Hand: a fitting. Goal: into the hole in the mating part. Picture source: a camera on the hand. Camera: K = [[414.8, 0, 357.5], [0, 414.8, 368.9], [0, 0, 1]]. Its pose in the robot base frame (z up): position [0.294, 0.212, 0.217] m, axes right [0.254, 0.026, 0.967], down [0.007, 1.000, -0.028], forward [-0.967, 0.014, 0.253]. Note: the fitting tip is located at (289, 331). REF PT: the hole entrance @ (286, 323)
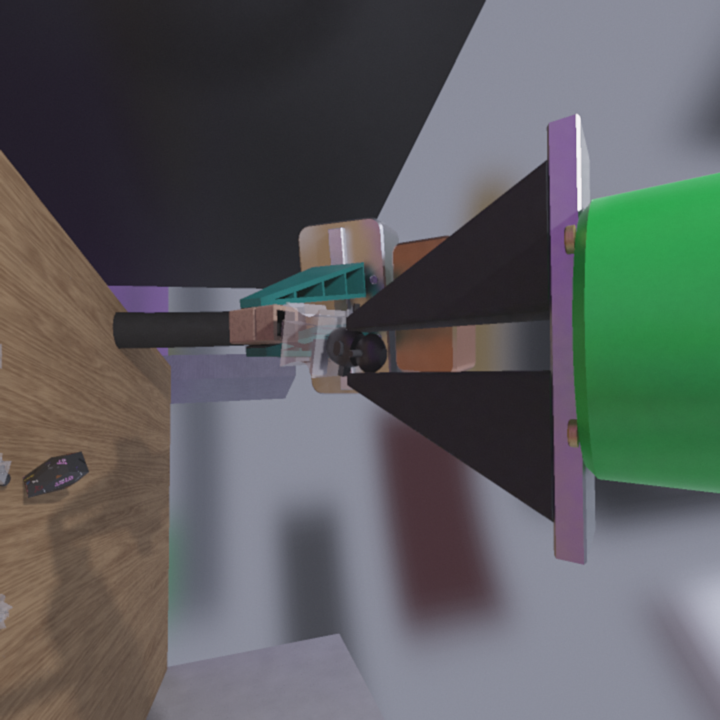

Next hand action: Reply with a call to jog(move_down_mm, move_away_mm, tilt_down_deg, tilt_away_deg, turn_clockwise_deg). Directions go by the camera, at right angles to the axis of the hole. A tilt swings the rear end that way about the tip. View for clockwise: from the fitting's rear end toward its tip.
jog(-2.7, 0.4, -13, 9, 4)

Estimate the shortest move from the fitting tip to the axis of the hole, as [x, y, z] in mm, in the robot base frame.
[0.0, -2.8, 0.0]

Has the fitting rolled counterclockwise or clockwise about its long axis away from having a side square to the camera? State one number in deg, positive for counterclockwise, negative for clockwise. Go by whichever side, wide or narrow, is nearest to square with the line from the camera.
11.3

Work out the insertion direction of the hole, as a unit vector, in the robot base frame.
[-0.75, 0.00, -0.66]

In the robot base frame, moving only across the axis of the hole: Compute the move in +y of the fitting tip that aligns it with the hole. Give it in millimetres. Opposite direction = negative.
-2.8

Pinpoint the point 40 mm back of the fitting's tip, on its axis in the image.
(377, 355)

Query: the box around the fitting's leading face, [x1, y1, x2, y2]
[279, 320, 298, 341]

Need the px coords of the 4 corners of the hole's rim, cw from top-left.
(277, 310), (294, 312), (294, 336), (277, 335)

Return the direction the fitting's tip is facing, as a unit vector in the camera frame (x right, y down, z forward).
[-0.73, -0.23, 0.64]

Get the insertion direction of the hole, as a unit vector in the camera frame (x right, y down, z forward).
[-0.83, 0.01, 0.56]

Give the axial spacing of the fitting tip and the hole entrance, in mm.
1.5 mm

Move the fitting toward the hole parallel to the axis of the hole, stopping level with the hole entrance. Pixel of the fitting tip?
(286, 331)

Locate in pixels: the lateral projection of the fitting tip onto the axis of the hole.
(289, 323)
